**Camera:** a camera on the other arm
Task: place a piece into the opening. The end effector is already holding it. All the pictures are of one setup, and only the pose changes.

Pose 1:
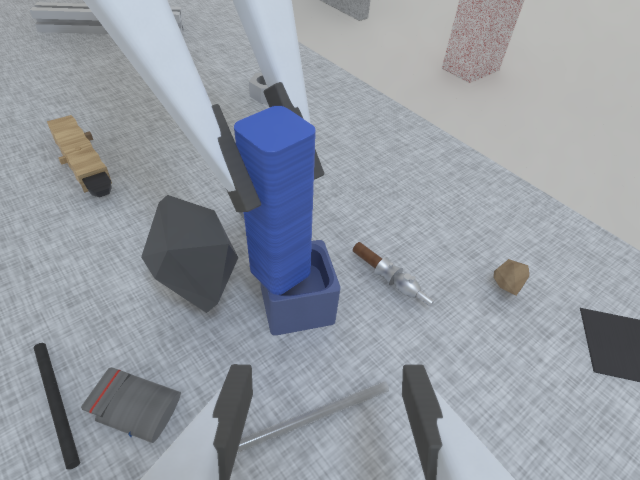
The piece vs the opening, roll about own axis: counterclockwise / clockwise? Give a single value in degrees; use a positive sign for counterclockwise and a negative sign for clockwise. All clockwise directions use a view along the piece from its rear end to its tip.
+27
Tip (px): (280, 270)
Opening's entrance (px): (298, 268)
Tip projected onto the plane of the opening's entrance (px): (280, 271)
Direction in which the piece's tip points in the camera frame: [-0.04, 0.68, 0.73]

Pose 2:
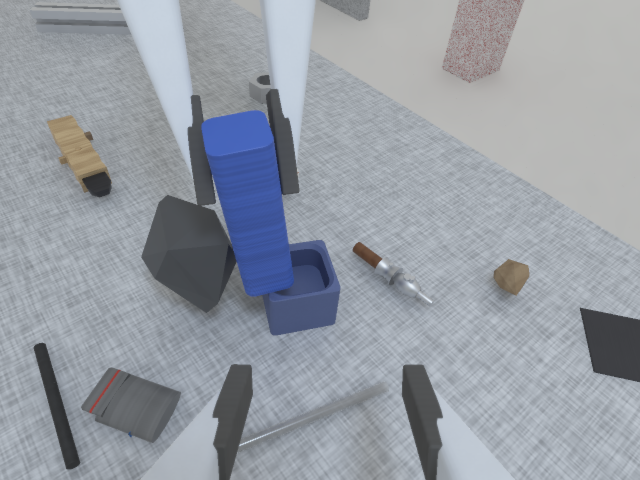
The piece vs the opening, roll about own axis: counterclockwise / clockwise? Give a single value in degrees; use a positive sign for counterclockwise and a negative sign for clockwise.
+1
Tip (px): (266, 273)
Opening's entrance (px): (298, 268)
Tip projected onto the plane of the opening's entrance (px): (266, 275)
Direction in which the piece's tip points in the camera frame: [0.05, 0.67, 0.74]

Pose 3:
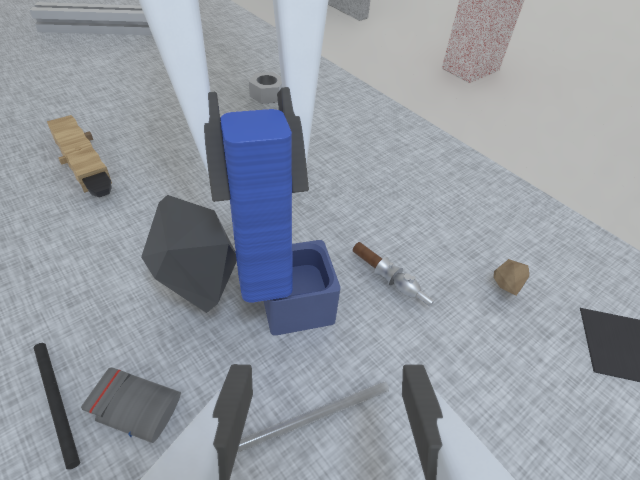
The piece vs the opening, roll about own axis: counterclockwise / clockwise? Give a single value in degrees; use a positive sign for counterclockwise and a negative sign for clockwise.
-1
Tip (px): (264, 281)
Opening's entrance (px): (298, 268)
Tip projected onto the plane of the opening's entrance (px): (265, 283)
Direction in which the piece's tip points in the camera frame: [-0.03, 0.76, 0.65]

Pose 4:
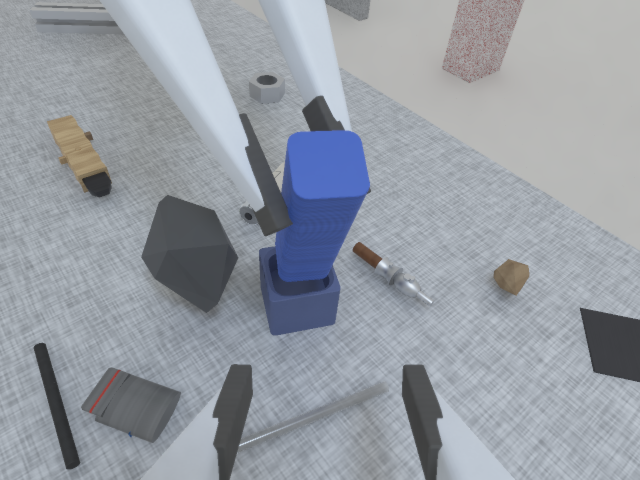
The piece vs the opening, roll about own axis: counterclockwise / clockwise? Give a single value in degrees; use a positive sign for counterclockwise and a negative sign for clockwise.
-5
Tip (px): (302, 256)
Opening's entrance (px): (298, 268)
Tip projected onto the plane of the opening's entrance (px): (301, 276)
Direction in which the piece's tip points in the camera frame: [-0.13, 0.38, 0.91]

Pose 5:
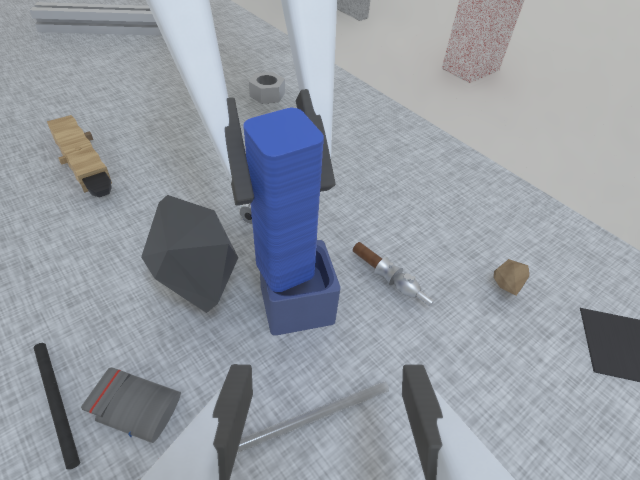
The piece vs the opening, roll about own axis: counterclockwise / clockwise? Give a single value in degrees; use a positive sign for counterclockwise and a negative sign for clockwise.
+15
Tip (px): (285, 268)
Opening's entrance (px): (298, 268)
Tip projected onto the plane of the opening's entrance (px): (285, 270)
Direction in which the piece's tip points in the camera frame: [-0.05, 0.65, 0.76]

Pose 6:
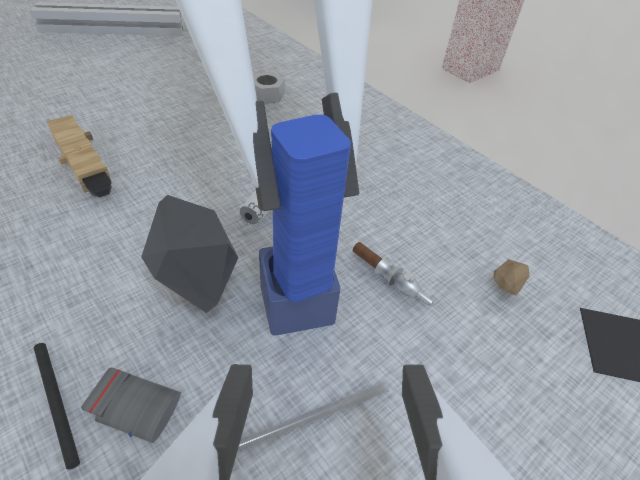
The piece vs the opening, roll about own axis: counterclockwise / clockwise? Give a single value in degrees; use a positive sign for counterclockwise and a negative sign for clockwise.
+12
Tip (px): (302, 278)
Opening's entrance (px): (298, 268)
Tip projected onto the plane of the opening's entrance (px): (302, 280)
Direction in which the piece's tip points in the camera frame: [-0.06, 0.69, 0.72]

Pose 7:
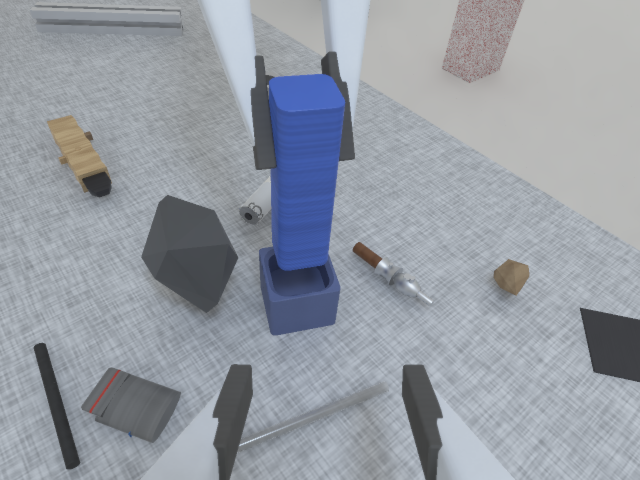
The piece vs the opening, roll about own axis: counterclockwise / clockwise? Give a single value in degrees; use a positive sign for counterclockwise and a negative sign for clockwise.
0
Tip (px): (299, 249)
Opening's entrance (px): (298, 268)
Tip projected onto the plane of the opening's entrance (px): (298, 268)
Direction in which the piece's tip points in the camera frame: [-0.06, 0.69, 0.72]

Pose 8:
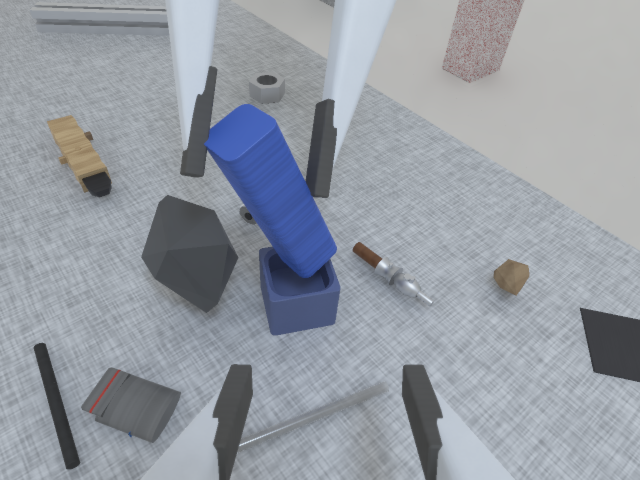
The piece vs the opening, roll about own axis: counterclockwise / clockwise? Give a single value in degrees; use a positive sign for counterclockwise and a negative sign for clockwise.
+26
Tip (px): (308, 252)
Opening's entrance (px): (298, 268)
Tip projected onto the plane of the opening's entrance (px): (308, 259)
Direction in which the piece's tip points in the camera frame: [0.29, 0.56, 0.77]
